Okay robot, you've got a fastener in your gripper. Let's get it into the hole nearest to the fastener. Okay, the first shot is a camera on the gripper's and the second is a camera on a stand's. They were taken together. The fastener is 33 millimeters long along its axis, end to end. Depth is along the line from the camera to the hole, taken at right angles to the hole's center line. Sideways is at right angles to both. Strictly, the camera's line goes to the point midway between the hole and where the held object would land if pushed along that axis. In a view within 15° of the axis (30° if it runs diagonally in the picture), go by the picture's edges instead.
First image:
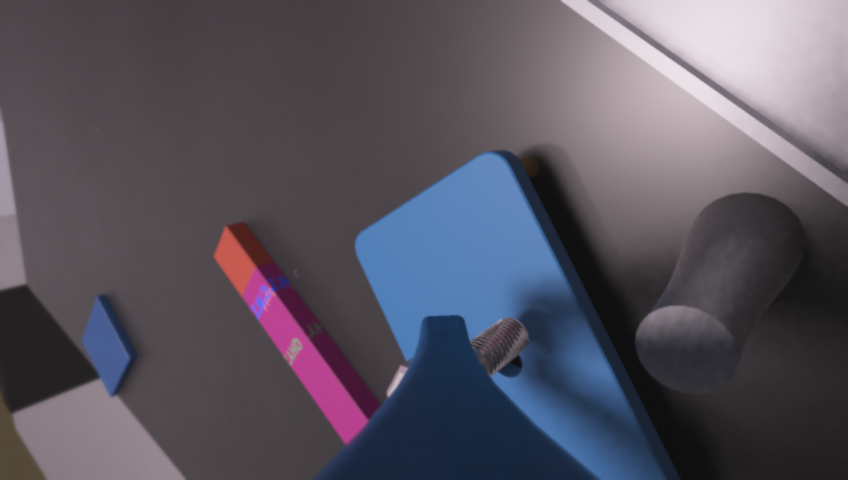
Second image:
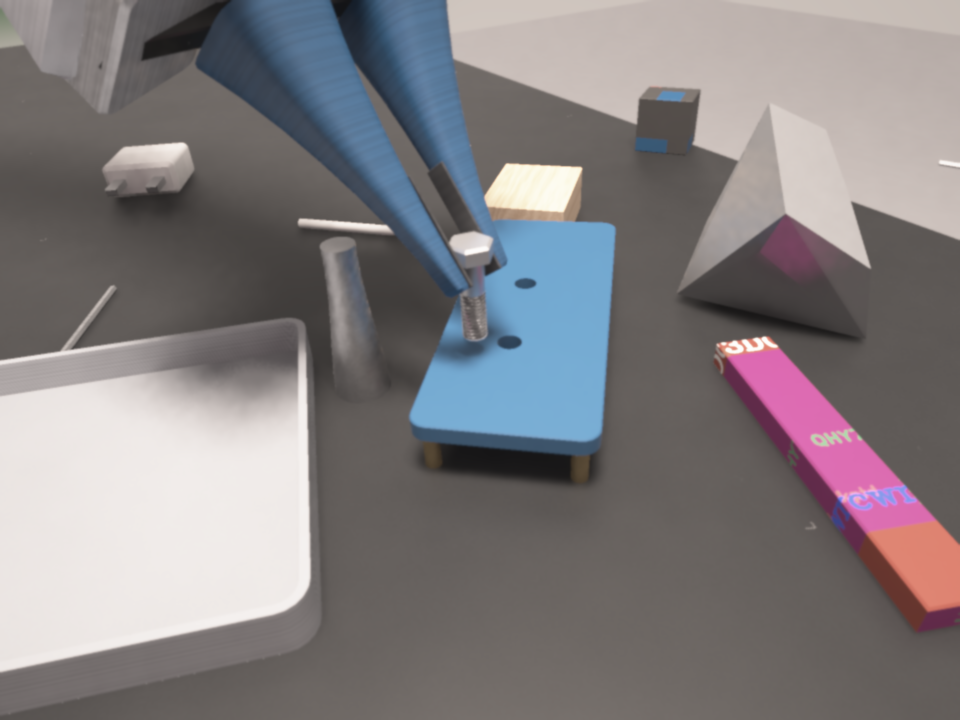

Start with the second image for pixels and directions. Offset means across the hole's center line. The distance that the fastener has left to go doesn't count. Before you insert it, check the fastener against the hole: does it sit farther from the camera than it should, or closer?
Closer

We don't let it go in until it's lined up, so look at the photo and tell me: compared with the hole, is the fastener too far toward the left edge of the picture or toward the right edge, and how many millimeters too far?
Toward the left edge, 11 mm

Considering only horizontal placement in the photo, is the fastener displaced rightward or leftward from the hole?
It's displaced leftward.

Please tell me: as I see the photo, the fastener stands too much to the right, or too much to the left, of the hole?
Too much to the left
